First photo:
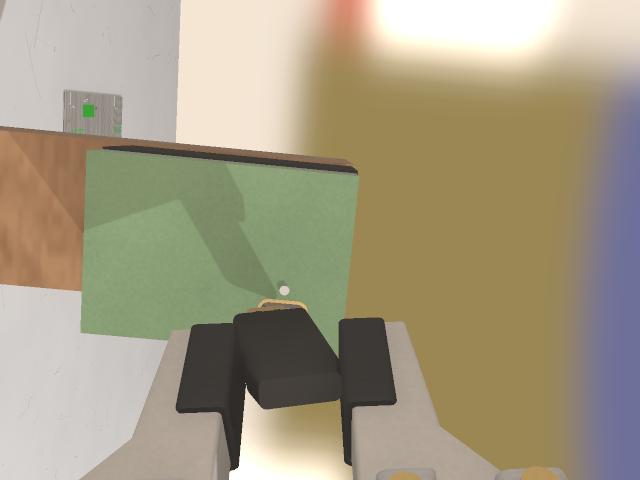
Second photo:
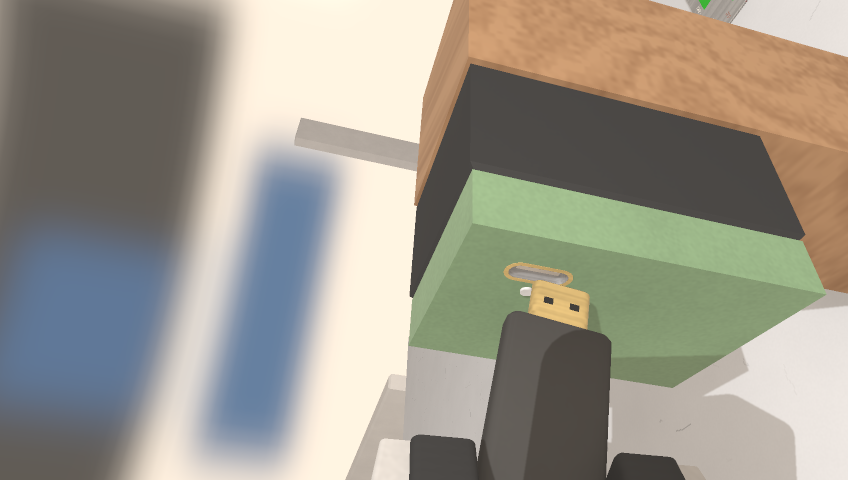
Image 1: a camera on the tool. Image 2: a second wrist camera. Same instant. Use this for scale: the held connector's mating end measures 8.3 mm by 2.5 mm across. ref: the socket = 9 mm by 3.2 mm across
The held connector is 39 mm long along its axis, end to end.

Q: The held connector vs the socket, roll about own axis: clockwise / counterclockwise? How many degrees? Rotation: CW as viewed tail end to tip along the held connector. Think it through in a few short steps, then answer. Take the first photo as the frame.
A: Across its tip, its midline runs from x=245, y=314 to x=285, y=310
Matched to the socket, that would run from x=245, y=311 to x=285, y=313
So it's rolled about 8° counterclockwise
=> counterclockwise, 8°
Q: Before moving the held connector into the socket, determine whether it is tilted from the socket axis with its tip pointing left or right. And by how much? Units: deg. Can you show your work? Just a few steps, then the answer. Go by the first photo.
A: Tip at x=265, y=312
30 mm back along its center line: x=290, y=366
If it were straight, that would be at x=251, y=366
The difference has a component of 37.9 px right
At about 6.46 px/mm, that's 37.9 / 6.46 = 5.9 mm
Its tail end leans asin(5.9 / 30) = 11° that way, so its tip points left
=> left, 11°
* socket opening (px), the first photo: x=282, y=310
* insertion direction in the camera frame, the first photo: [-0.01, -0.16, 0.99]
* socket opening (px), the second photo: x=538, y=275
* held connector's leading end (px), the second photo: x=560, y=289
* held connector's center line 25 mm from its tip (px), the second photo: x=541, y=463
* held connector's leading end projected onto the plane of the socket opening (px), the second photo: x=559, y=278
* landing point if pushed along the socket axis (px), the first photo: x=266, y=309
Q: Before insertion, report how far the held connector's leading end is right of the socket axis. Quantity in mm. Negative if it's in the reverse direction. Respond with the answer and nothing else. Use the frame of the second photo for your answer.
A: +3.0
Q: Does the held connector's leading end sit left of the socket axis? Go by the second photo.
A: no
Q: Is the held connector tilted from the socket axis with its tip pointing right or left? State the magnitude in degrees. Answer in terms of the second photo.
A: right, 10°
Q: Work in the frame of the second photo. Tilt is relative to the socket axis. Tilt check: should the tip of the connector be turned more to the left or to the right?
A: left
